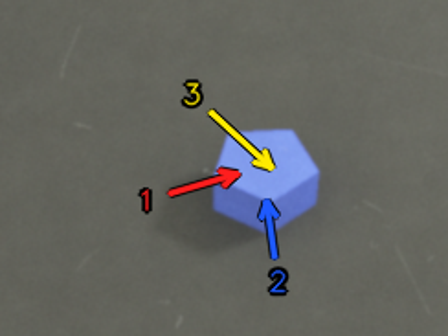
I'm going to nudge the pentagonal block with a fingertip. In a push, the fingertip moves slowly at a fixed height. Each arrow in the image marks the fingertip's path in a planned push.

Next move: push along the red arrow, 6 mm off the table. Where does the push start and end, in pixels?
From (170, 193) to (236, 174)

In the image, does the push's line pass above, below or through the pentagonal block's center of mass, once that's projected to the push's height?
Above it

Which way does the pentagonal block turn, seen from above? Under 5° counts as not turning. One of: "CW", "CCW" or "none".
CW
